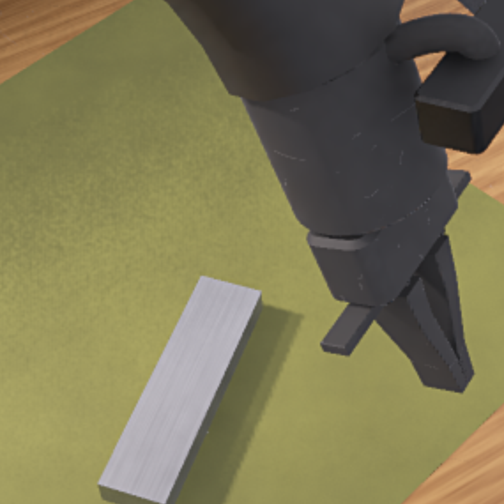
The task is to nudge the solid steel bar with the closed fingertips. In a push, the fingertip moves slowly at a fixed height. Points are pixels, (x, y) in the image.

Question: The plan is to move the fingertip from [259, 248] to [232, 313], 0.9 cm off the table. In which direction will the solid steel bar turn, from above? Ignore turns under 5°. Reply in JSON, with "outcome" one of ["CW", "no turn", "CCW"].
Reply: {"outcome": "no turn"}
